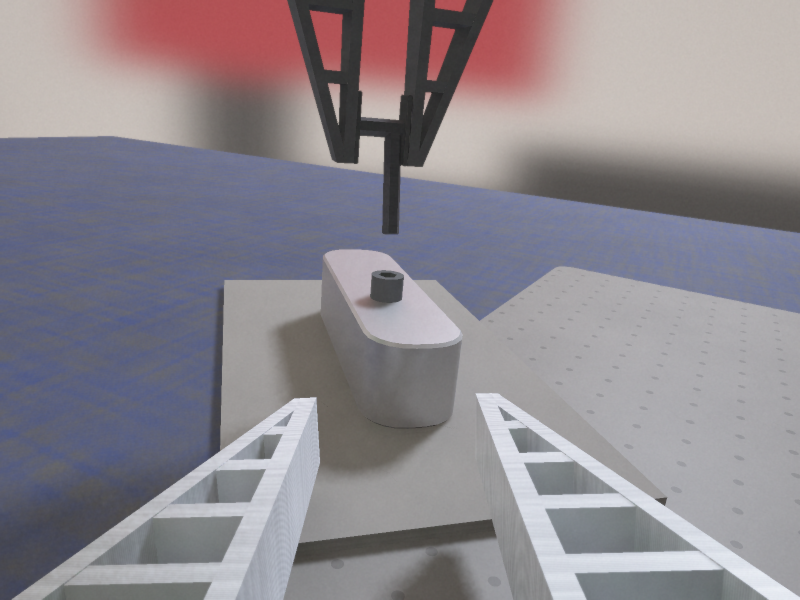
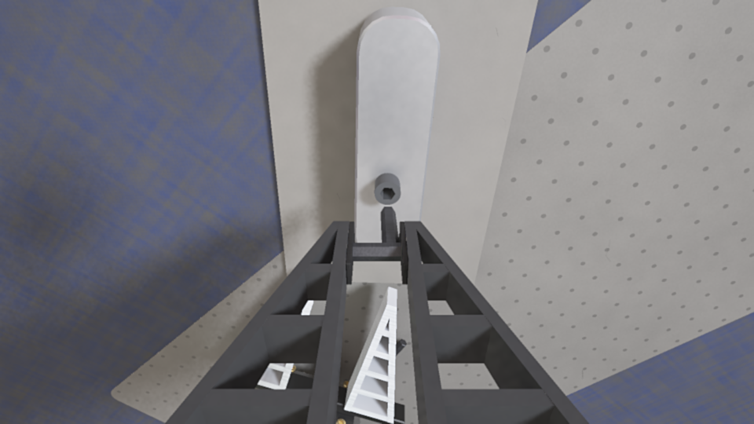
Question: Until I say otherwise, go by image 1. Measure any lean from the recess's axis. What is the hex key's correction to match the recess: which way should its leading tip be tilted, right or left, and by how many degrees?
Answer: Left, 3 degrees
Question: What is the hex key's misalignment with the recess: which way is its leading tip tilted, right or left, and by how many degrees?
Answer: Right, 3 degrees
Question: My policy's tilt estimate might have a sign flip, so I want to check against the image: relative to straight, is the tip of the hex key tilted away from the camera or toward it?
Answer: The tip is tilted toward the camera.
